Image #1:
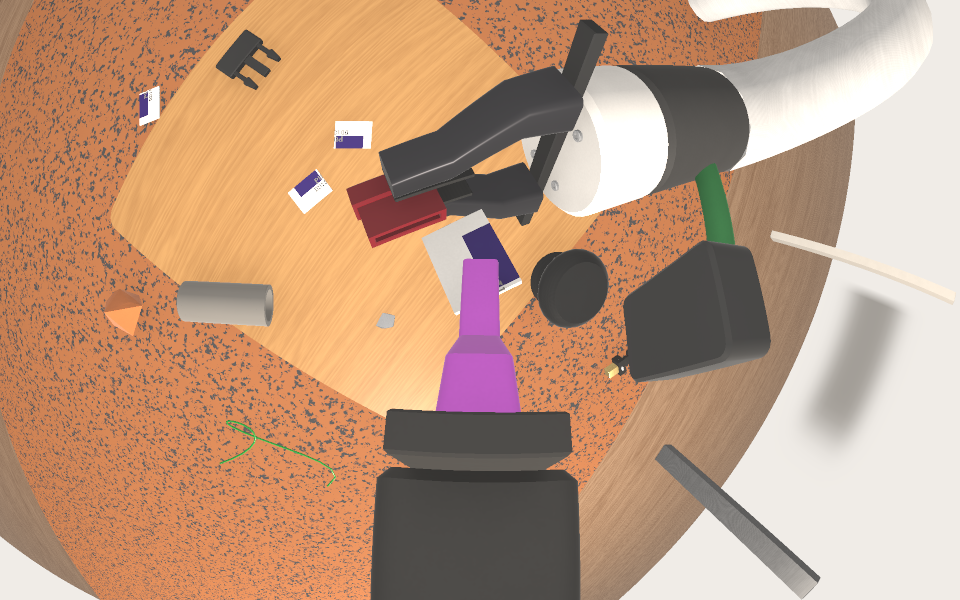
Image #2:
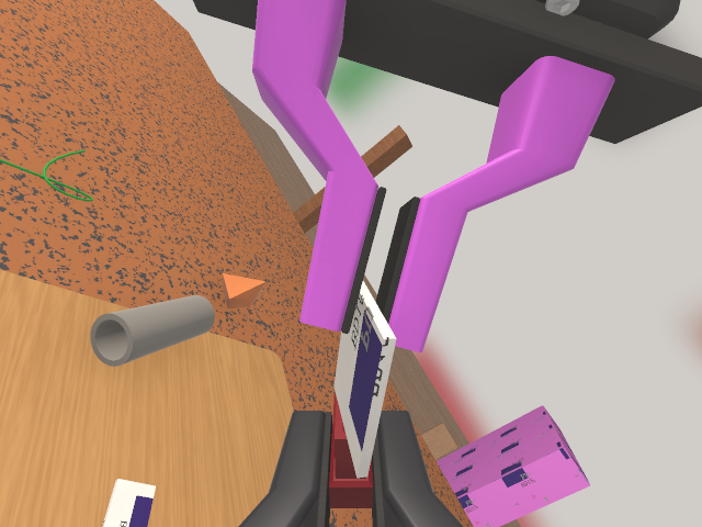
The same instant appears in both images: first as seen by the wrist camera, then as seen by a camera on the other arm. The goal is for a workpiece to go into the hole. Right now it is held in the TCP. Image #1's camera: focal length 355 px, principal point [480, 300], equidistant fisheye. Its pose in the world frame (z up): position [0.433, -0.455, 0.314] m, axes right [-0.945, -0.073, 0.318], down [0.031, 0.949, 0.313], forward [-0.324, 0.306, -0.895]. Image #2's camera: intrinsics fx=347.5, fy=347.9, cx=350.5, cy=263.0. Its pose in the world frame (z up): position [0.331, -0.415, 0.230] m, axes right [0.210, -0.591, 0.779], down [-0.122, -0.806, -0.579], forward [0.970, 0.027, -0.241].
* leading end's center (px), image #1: [451, 224]
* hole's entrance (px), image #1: [408, 228]
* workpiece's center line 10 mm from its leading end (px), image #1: [462, 245]
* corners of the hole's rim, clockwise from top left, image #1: [375, 239], [440, 214], [440, 218], [376, 243]
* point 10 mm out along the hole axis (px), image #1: [418, 251]
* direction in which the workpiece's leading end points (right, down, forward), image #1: [-0.40, -0.84, 0.37]
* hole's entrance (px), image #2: [351, 390]
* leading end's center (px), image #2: [348, 426]
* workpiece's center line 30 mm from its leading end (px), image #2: [367, 308]
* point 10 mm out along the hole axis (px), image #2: [351, 360]
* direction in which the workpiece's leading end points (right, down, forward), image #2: [-0.12, 0.91, 0.39]
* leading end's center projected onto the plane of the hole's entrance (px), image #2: [348, 440]
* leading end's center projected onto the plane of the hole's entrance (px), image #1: [447, 214]
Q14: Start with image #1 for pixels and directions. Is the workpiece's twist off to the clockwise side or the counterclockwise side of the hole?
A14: counterclockwise
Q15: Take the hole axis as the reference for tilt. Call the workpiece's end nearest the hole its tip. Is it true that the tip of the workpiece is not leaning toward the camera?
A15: Yes
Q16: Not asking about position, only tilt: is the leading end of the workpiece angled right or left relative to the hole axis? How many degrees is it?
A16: right, 1 degree
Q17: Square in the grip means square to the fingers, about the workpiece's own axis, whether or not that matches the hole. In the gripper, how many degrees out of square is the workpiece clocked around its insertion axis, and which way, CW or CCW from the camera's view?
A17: 15° CCW
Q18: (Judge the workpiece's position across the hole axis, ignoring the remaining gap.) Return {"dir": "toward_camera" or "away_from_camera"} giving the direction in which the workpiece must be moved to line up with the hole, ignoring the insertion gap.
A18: {"dir": "toward_camera"}
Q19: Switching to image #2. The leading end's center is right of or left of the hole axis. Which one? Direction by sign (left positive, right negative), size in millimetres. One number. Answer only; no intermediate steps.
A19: +0.6
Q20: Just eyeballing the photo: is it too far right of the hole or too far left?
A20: It's too far left.
